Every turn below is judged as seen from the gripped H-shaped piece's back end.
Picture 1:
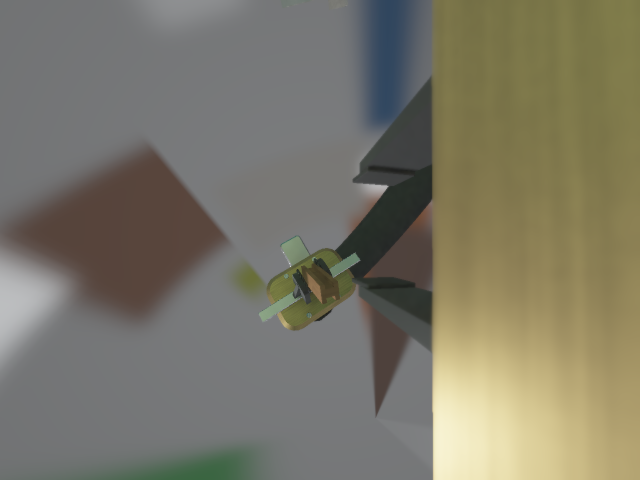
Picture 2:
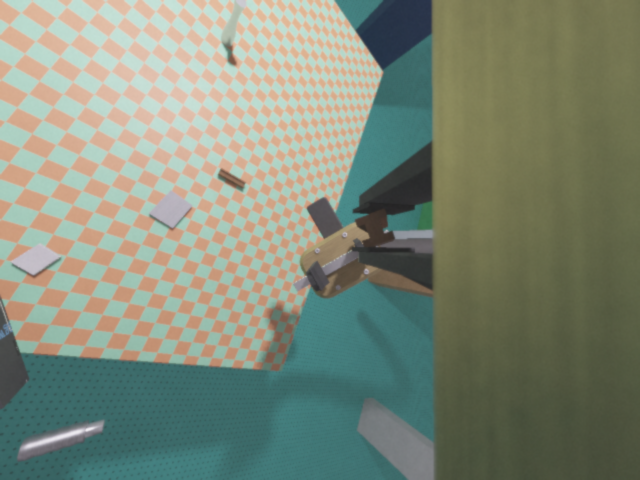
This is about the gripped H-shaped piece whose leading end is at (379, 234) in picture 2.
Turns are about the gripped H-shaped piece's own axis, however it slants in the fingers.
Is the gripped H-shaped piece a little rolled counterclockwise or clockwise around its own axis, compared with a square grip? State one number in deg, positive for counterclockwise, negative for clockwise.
19.2
